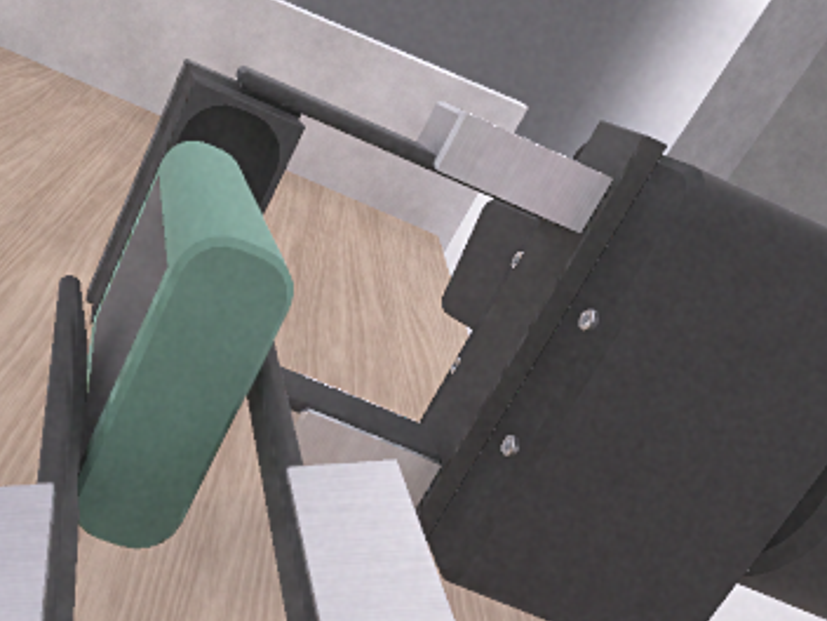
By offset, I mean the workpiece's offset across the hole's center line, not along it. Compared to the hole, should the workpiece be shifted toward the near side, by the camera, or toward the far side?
Toward the near side, 1.9 mm.
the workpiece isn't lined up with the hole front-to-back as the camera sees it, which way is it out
back, away from the camera
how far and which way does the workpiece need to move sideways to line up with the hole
7.2 mm right
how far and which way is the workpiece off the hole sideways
7.2 mm left
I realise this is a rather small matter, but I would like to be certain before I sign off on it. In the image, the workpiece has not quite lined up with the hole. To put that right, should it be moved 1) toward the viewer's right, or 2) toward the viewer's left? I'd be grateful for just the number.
1
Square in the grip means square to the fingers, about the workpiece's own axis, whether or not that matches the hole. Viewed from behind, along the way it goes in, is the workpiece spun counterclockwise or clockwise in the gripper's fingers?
clockwise
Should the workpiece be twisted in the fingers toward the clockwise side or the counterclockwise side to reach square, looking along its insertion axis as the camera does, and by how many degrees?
the counterclockwise side, 26 degrees
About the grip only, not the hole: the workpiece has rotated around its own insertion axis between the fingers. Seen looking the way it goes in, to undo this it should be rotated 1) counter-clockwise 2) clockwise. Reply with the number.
1
